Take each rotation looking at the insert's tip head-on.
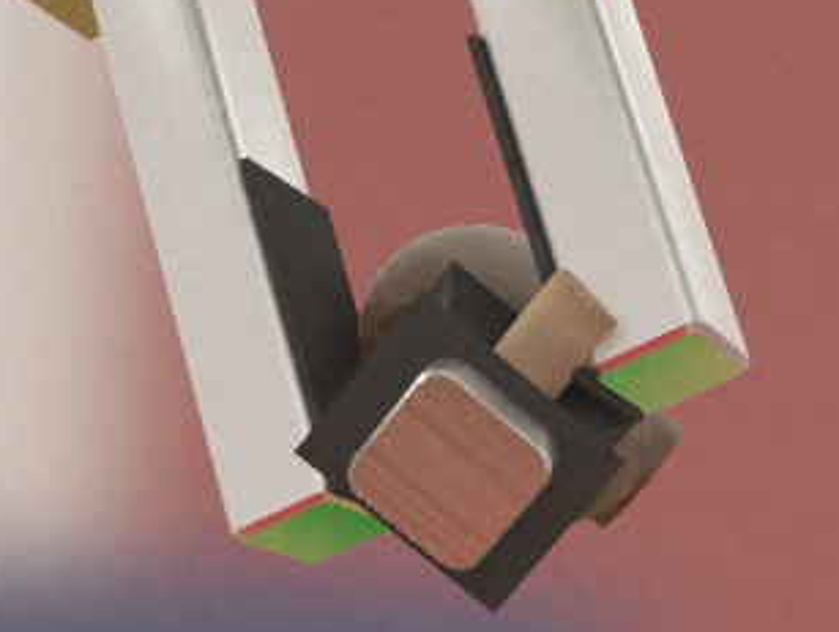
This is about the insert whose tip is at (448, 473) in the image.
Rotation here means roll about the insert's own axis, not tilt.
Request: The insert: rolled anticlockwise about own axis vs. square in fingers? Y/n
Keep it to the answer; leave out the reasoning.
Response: yes
